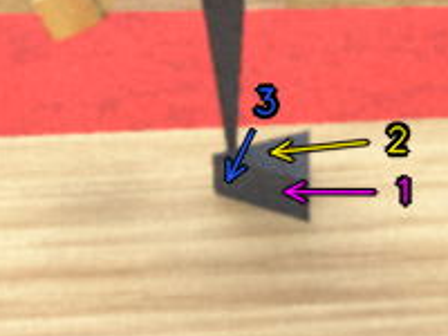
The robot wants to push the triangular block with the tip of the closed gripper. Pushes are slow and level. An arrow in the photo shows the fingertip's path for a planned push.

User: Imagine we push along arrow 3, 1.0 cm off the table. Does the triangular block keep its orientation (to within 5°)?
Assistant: No.
